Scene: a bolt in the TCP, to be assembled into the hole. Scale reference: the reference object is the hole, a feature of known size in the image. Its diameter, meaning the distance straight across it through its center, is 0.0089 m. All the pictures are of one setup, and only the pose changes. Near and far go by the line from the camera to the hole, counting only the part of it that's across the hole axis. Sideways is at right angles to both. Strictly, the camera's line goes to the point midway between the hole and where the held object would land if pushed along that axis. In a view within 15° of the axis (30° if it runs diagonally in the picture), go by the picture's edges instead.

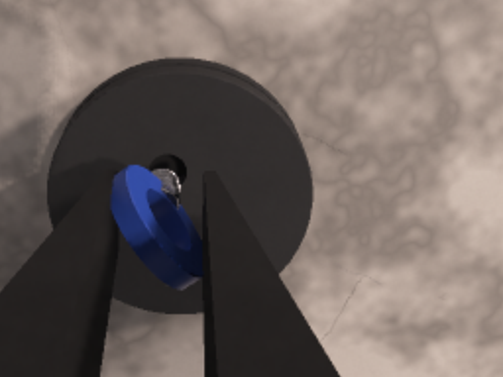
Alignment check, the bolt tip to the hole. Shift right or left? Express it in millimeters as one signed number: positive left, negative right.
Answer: -1
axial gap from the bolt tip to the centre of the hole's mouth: 9 mm

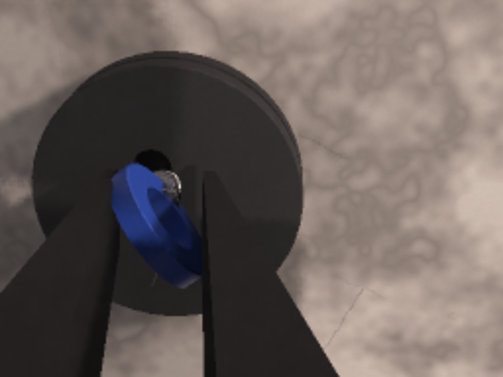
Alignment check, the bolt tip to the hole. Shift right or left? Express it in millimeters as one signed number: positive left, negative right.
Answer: +4
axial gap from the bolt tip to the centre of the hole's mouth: 5 mm

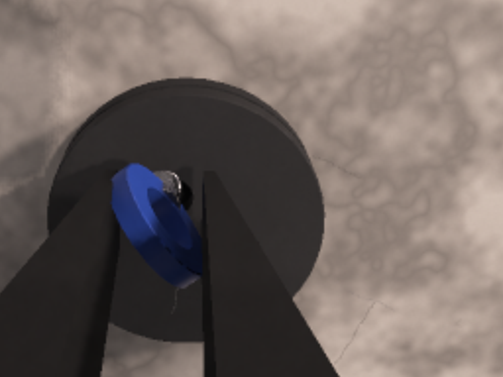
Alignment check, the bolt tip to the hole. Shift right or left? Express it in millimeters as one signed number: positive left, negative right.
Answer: -2
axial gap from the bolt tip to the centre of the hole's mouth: 0 mm

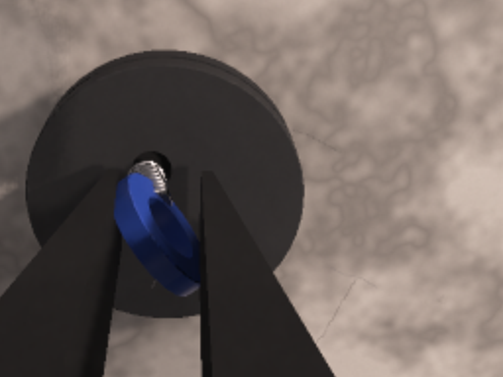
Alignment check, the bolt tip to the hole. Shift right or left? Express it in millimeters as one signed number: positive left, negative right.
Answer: -1
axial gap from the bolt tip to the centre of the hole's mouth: 3 mm

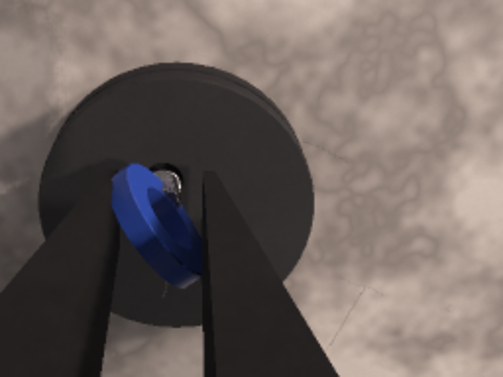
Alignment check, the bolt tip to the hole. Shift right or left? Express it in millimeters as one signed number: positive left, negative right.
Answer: 0
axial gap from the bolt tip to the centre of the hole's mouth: 3 mm

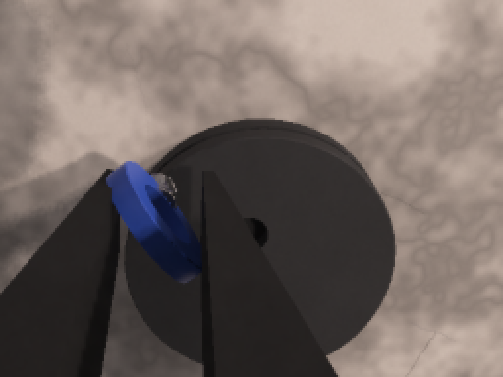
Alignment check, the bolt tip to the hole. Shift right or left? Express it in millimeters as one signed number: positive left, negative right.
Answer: -20
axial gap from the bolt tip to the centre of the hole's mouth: 1 mm

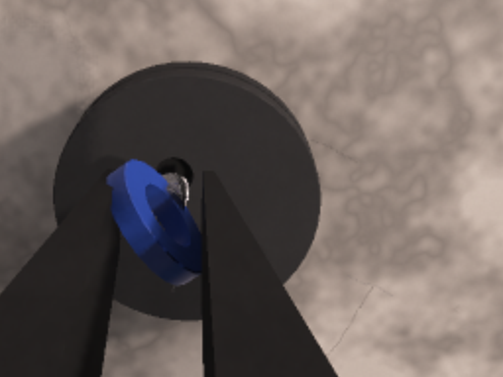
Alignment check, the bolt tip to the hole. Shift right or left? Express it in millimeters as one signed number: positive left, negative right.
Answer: 0
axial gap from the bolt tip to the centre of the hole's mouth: 8 mm

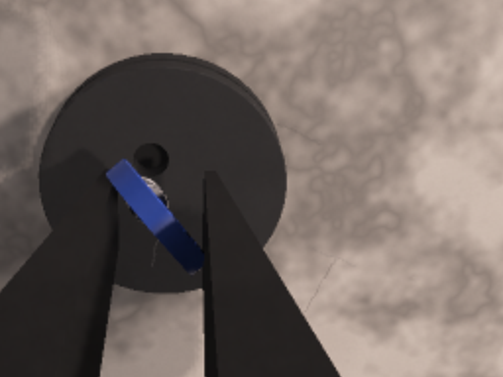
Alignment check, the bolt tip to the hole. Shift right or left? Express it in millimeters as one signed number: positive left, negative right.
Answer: -1
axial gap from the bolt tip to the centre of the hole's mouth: 23 mm
